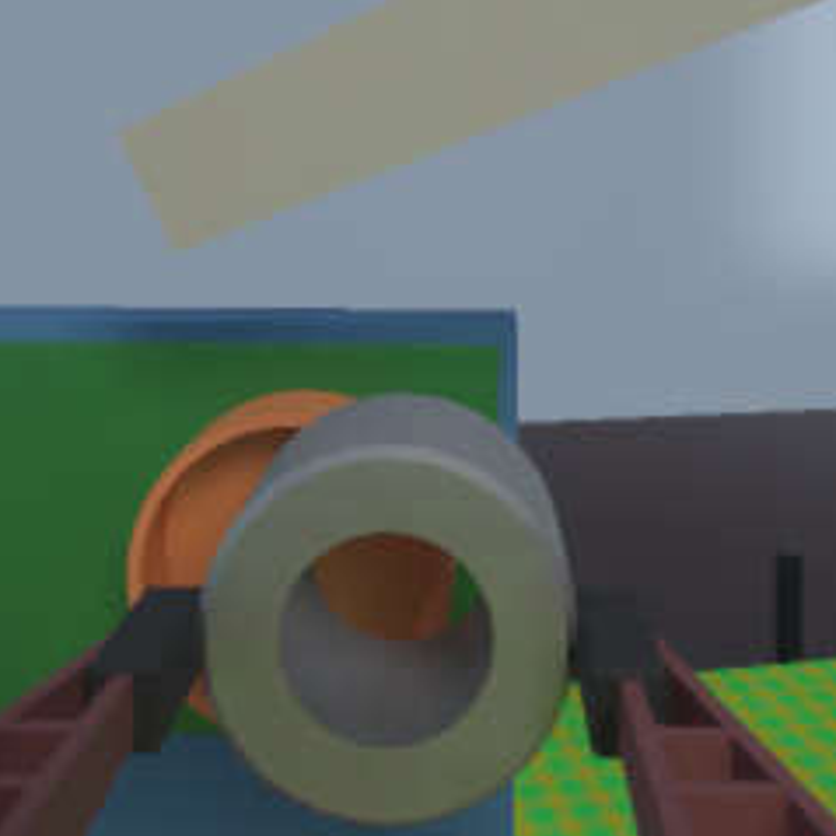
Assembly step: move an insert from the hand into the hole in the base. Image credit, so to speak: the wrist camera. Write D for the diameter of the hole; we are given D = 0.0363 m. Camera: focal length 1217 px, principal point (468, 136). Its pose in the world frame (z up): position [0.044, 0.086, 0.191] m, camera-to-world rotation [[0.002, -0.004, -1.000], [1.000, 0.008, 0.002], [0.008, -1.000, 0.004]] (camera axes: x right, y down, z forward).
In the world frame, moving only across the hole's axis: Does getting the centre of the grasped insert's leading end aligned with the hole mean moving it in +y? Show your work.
Move right ≈ -11.7 mm, along [0.00, 0.96, -0.27]
Move away from the camera ≈ 9.5 mm, along [0.00, -0.27, -0.96]
y: -11.7 × 0.96 + 9.5 × -0.27 = -13.8 mm
=> No

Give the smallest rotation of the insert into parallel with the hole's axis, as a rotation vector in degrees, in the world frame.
[0, 0, 0]

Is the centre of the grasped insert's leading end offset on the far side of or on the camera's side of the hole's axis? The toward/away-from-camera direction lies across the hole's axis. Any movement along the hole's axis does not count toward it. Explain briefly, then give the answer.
Leading end at (401, 552), hole at (290, 576)
Gap along the axis ≈ 8.9 mm
Pushed straight in, it lands at (405, 527)
Its miss has a component of 78.8 px towards the camera
Scale that way ≈ 8.29 px/mm
Offset = 78.8 / 8.29 = 9.5 mm
=> Camera's side

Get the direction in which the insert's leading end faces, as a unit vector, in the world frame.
[-1.00, 0.00, 0.00]

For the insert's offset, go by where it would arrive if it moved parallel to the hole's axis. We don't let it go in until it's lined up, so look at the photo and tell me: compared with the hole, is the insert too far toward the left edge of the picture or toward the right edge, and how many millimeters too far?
Toward the right edge, 11.7 mm

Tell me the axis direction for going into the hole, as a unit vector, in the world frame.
[-1.00, 0.00, 0.00]
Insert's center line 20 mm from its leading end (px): (389, 621)
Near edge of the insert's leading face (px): (445, 400)
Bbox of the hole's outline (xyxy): [141, 427, 439, 725]
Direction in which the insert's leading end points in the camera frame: [0.00, 0.00, 1.00]
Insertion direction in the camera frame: [0.00, 0.00, 1.00]
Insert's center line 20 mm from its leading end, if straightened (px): (390, 621)
